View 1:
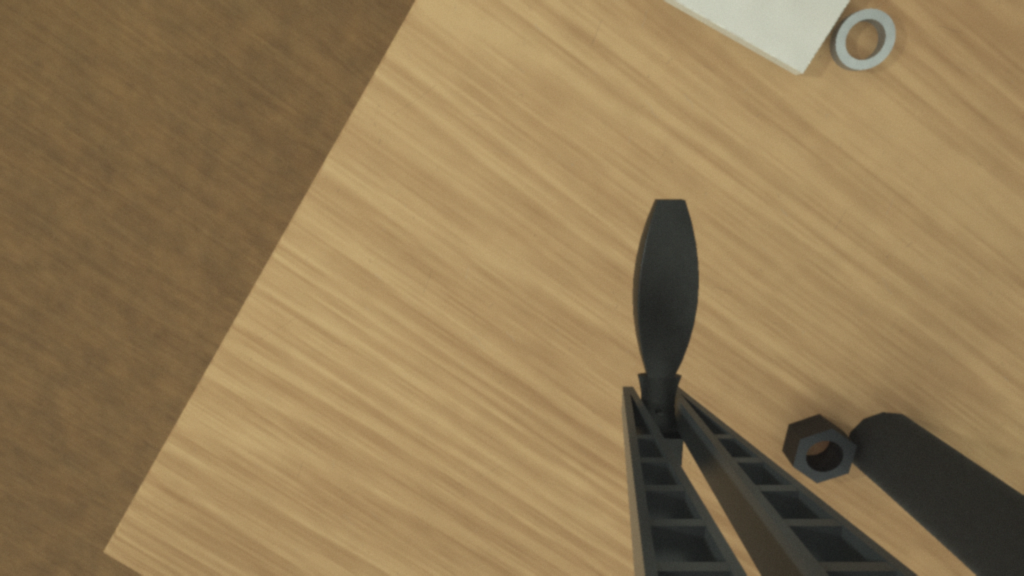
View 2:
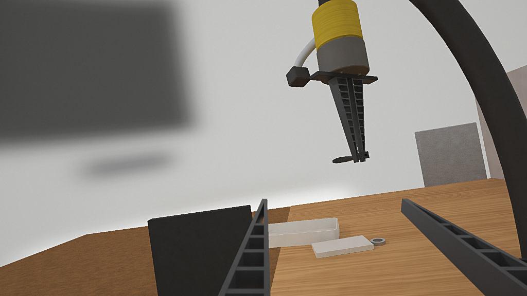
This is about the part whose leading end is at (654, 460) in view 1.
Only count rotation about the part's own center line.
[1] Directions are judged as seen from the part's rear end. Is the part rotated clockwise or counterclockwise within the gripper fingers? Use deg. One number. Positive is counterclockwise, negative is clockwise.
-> -3
